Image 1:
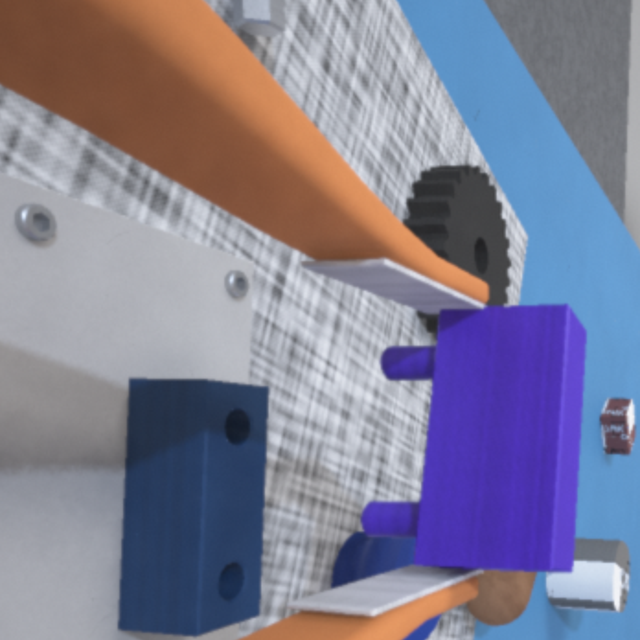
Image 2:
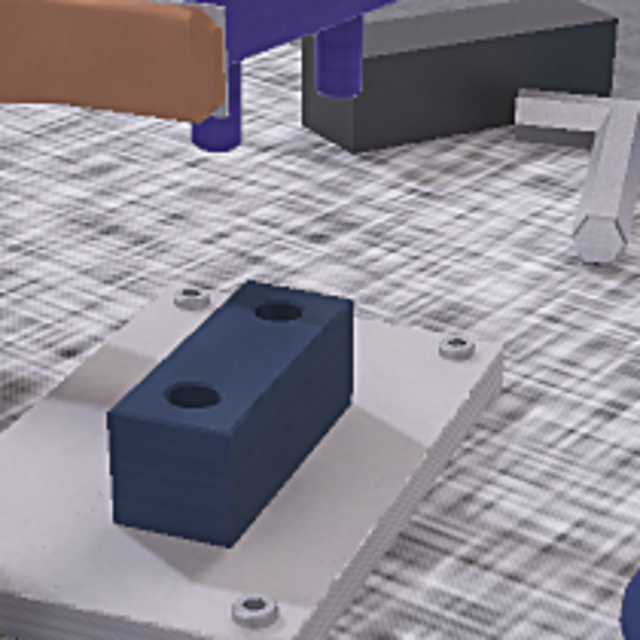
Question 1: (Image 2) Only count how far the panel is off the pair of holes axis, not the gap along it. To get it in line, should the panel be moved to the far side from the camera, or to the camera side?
To the camera side, 10 mm.
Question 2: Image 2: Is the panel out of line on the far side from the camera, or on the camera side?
On the far side from the camera, 10 mm.
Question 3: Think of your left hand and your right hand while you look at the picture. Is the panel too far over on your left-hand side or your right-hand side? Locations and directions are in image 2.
It's too far over on the right-hand side.
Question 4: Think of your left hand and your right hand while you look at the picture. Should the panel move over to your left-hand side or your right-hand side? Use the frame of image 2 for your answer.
It should move over to the left-hand side.
